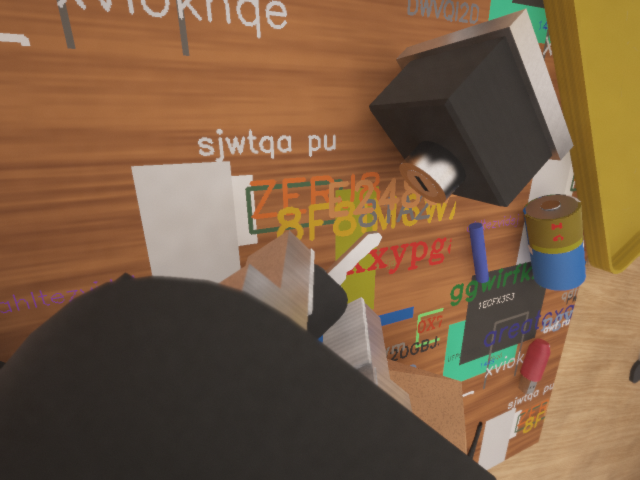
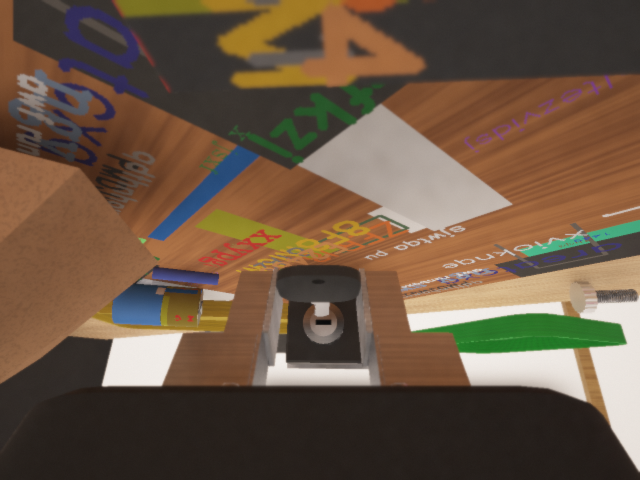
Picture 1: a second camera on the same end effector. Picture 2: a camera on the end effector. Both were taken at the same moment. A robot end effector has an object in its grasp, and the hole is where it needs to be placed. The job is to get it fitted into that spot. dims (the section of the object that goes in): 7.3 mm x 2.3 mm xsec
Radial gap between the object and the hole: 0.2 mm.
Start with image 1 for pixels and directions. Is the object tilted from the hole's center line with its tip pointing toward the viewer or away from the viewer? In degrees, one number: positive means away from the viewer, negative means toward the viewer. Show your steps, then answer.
If it were straight, the object would be seen about 80° from end-on
It's seen about 83° from end-on
Its tail end leans 83 - 80 = 3° away from the viewer, so its tip points toward the viewer
So: -3
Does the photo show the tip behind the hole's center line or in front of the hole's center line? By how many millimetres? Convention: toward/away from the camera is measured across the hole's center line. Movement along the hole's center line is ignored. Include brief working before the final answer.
Tip at (379, 233), hole at (421, 183)
Gap along the axis ≈ 23.3 mm
Pushed straight in, it lands at (422, 185)
Its miss has a component of 0.5 px away from the viewer
Scale that way ≈ 1.05 px/mm
Offset = 0.5 / 1.05 = 0.5 mm
So: 0.5 mm behind
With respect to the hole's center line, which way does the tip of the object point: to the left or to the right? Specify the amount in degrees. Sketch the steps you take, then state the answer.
Tip at (379, 233)
30 mm back along its center line: (317, 293)
If it were straight, that would be at (321, 298)
The difference has a component of 5.8 px to the left
At about 2.91 px/mm, that's 5.8 / 2.91 = 2.0 mm
Its tail end leans asin(2.0 / 30) = 4° that way, so its tip points to the right
So: 4° right
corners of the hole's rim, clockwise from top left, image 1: (414, 175), (419, 176), (429, 191), (424, 190)
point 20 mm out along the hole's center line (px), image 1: (384, 225)
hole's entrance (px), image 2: (323, 322)
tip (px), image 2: (320, 313)
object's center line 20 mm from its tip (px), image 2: (319, 299)
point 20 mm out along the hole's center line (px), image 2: (322, 315)
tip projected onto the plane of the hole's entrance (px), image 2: (321, 322)
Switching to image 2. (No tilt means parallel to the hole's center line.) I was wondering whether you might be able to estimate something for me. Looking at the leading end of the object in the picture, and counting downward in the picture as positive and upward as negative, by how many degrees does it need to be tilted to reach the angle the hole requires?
-5°
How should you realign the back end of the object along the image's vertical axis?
Tilt it down
